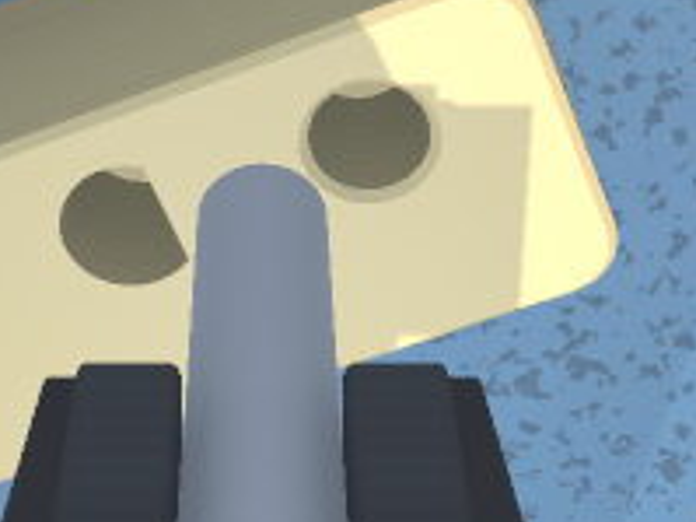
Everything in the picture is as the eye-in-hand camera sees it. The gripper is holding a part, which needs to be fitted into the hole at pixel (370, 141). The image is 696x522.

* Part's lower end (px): (262, 220)
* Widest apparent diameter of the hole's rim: 123 px
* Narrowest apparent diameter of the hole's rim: 107 px
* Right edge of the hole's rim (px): (431, 138)
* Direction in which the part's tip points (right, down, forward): [0.00, -0.36, 0.93]
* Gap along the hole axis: 15.3 mm
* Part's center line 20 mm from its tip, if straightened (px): (262, 375)
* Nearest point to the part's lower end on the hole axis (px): (381, 236)
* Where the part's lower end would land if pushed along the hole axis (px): (262, 126)
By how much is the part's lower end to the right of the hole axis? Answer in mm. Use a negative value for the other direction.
-9.9
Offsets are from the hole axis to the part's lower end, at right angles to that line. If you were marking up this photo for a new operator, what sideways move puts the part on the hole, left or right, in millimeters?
Right, 9.9 mm
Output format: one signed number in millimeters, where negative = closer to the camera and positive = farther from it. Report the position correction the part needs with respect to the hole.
2.2
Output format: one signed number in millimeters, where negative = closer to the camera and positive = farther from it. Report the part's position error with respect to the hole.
-2.2
